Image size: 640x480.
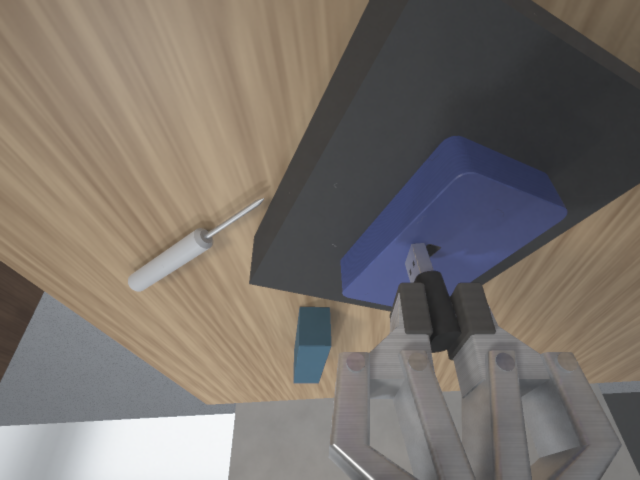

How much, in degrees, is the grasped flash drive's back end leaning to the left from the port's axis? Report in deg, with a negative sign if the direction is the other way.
-5
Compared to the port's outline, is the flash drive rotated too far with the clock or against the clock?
against
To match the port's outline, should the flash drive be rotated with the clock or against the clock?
with
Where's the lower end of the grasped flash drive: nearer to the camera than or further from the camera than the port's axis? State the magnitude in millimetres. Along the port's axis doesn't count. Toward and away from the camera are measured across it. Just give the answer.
3.4 mm nearer
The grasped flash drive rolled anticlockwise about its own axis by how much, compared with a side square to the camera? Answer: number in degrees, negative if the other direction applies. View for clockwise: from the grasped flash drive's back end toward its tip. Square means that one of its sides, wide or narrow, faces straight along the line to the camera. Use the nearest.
-21
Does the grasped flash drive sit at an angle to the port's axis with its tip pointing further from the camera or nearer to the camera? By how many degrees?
3° nearer
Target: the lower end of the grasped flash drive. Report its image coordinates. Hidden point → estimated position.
(414, 253)
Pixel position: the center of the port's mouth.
(423, 255)
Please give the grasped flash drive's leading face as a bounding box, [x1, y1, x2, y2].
[404, 242, 424, 263]
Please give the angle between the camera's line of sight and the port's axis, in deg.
57
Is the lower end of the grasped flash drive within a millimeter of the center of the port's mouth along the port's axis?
yes
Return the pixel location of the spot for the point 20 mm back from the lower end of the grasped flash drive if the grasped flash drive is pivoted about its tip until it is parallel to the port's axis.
(425, 306)
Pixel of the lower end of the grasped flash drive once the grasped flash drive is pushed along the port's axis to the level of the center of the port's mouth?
(413, 252)
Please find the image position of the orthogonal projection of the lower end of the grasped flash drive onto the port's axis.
(423, 256)
